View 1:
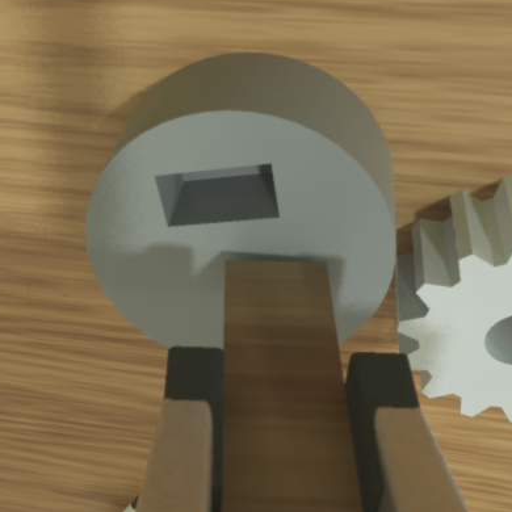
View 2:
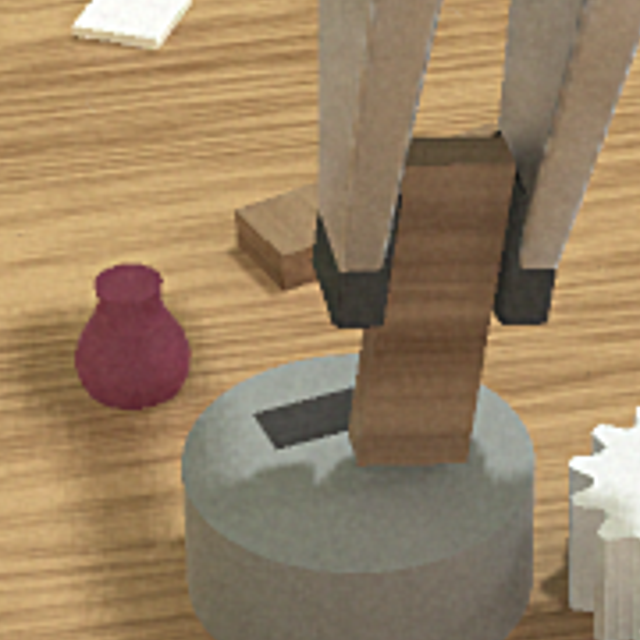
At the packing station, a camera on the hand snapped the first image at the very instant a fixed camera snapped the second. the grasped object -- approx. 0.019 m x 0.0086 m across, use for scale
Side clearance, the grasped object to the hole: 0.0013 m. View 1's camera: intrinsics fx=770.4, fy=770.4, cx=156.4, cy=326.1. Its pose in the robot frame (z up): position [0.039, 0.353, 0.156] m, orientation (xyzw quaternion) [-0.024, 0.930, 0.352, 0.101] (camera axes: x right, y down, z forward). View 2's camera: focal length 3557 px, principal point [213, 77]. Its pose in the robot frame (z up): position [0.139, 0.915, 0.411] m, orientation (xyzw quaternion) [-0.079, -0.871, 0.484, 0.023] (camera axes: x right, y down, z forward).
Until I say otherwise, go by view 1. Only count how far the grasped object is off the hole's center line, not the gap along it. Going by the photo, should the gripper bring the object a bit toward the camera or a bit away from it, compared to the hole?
A bit toward the camera, 13.9 mm.

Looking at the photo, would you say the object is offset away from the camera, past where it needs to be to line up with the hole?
Yes

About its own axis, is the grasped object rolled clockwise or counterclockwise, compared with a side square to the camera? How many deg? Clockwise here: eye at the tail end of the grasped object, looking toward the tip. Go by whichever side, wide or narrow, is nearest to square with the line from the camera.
7 degrees clockwise

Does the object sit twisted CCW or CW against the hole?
It sits twisted 12° CW.
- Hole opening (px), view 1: [217, 196]
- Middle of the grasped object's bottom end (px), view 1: [274, 278]
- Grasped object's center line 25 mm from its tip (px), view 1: [279, 370]
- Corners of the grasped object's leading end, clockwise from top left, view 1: [225, 259], [326, 262], [321, 297], [223, 294]
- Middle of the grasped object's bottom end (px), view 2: [407, 449]
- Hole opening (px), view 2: [322, 416]
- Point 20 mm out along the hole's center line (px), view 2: [319, 323]
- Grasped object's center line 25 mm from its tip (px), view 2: [425, 330]
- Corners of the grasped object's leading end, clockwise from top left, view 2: [347, 435], [456, 432], [467, 463], [357, 466]
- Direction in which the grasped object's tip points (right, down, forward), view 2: [-0.09, 0.85, 0.52]
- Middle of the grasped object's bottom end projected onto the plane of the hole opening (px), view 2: [407, 461]
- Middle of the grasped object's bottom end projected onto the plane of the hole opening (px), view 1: [275, 270]

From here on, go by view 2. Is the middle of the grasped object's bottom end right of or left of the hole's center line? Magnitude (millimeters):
14.5 mm right

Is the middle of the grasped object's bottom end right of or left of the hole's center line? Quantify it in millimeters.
14.5 mm right
